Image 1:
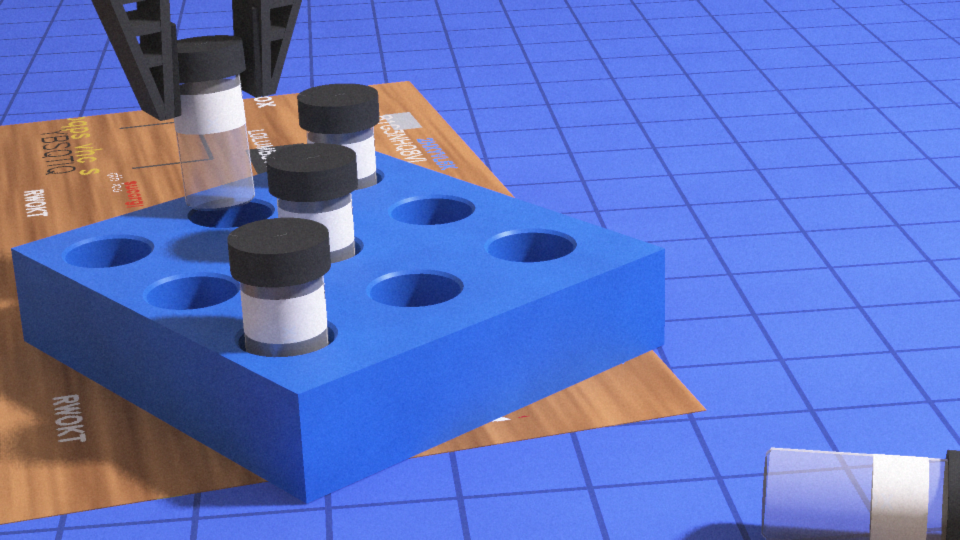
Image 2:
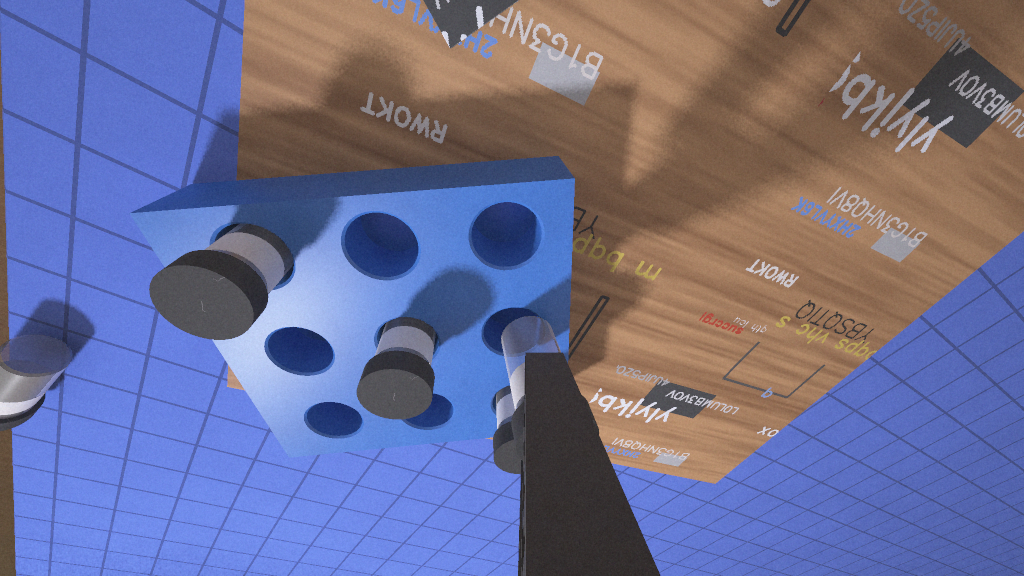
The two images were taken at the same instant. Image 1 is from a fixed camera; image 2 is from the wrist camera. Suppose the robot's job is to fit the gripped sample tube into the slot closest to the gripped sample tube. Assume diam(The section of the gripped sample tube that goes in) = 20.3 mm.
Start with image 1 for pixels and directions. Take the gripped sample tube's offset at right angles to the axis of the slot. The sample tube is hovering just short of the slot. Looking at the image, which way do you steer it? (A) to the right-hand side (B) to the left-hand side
A
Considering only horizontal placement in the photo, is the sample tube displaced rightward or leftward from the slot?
It's displaced leftward.
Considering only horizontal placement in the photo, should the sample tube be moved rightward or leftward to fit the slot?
It should be moved rightward.
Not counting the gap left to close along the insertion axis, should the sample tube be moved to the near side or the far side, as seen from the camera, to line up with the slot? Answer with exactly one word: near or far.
near
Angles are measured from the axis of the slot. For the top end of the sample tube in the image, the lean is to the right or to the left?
left
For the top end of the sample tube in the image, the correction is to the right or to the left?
right
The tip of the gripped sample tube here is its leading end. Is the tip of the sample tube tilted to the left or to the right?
The tip is tilted to the right.
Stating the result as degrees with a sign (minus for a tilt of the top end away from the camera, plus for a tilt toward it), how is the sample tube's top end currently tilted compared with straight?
-4.3°
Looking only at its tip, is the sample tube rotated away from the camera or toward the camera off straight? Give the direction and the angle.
Toward the camera, 4.3°
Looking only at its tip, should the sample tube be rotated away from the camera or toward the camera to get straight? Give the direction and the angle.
Away from the camera, 4.3°
